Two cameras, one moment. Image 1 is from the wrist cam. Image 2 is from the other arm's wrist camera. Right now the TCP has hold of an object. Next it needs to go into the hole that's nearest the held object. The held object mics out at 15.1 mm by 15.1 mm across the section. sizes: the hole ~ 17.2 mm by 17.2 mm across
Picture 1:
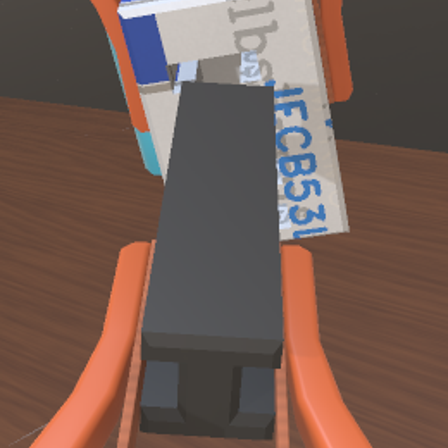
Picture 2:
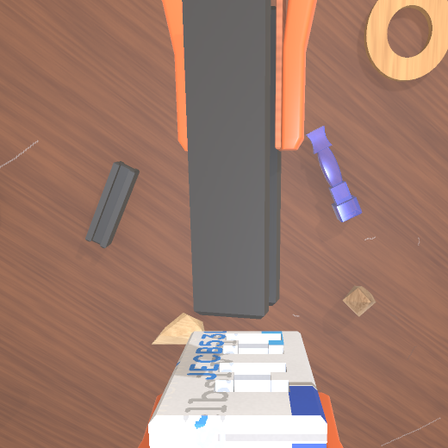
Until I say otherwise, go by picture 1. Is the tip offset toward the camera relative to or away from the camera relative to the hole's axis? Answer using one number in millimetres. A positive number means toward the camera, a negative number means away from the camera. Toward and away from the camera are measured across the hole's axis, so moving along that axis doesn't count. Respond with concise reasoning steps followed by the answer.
Picture 1: tip at (225, 120), hole at (219, 97)
Picture 2: tip at (239, 309), hole at (252, 376)
Let g be the gap along the axis, d the offset away from picture 1's camera, and s the offset to the right in picture 1
s ≈ 1.4 mm
In picture 1 it looks 3.7 mm out along the axis: 0.48 g + 0.88 d - 0.01 s = 3.7
In picture 2 it looks 14.7 mm out along the axis: 0.91 g + 0.39 d + 0.11 s = 14.7
Solving: g = 18.5 mm, d = -5.9 mm
Final answer: 5.9
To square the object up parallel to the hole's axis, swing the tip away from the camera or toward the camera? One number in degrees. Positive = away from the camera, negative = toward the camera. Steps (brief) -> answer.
Tip at (225, 120)
50 mm back along its center line: (212, 329)
If it were straight, that would be at (212, 329)
The difference has a component of 0.0 px toward the camera
At about 6.37 px/mm, that's 0.0 / 6.37 = 0.0 mm
Its back end leans asin(0.0 / 50) = 0° that way
Final answer: 0
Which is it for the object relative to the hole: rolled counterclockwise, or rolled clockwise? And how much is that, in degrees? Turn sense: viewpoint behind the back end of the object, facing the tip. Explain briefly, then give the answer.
Across its tip, its midline runs from (187, 118) to (263, 122)
Matched to the hole, that would run from (188, 126) to (263, 114)
So it's rolled about 14° clockwise
Final answer: 14° clockwise
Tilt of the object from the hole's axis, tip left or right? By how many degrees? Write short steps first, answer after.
Tip at (225, 120)
50 mm back along its center line: (212, 329)
If it were straight, that would be at (212, 329)
The difference has a component of 0.0 px left
At about 8.42 px/mm, that's 0.0 / 8.42 = 0.0 mm
Its back end leans asin(0.0 / 50) = 0° that way
Final answer: 0°
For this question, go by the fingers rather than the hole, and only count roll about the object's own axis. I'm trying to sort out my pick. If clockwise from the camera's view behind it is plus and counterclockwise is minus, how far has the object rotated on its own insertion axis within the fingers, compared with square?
3°
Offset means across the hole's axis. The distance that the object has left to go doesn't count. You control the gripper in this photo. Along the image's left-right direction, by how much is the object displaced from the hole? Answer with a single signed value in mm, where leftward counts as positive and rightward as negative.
-1.4 mm
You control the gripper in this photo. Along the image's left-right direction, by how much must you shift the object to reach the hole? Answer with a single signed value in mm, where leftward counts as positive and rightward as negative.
+1.4 mm
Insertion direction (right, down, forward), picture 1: [0.03, -0.46, 0.89]
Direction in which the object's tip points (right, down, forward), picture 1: [0.03, -0.46, 0.89]
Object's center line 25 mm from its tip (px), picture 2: (237, 192)
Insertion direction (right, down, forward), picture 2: [0.00, 0.97, 0.24]
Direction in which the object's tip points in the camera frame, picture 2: [0.00, 0.97, 0.24]
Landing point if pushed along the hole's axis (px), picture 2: (239, 385)
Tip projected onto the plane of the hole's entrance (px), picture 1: (228, 72)
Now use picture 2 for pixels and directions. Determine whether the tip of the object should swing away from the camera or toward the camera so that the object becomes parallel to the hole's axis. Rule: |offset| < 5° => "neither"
neither
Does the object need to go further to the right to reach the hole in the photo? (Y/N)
Y
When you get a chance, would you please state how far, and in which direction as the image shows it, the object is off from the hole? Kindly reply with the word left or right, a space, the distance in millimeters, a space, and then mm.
left 2.9 mm
